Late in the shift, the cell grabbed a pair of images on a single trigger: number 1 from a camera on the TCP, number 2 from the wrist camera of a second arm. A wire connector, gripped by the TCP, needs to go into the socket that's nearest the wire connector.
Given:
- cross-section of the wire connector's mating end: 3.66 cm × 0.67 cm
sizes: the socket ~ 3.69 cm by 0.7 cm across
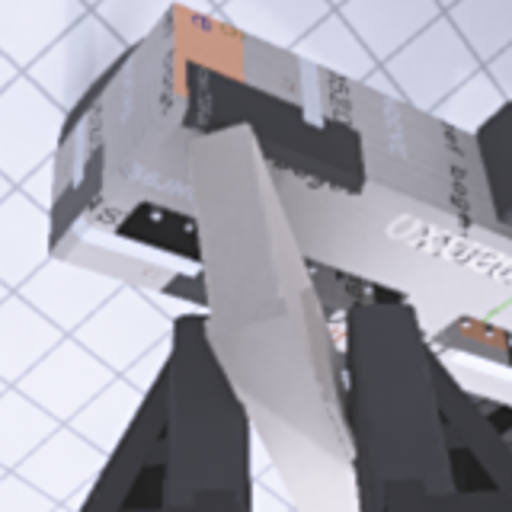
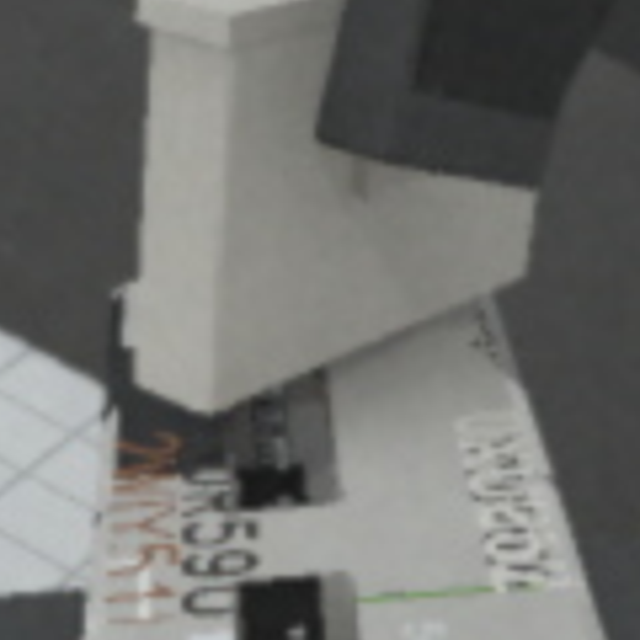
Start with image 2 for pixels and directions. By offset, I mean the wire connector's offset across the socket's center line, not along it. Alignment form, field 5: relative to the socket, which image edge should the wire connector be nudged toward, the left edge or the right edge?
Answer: Left edge
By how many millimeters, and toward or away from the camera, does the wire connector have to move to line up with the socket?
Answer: 4 mm toward the camera.
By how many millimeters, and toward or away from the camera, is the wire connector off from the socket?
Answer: 4 mm away from the camera.
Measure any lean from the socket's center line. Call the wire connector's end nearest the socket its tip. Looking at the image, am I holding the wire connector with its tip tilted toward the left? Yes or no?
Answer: Yes
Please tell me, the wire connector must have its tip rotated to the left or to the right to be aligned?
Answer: To the right.
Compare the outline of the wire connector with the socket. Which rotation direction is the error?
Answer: Clockwise
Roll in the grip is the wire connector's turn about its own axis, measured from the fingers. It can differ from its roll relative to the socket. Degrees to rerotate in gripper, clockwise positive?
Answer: +14°
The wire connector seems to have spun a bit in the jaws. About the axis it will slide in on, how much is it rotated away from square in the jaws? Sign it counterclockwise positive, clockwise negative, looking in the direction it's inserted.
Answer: 14°
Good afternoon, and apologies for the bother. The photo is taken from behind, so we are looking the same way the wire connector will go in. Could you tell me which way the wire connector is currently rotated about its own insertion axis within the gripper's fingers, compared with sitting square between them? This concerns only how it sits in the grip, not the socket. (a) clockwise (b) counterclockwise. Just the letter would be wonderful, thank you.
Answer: b
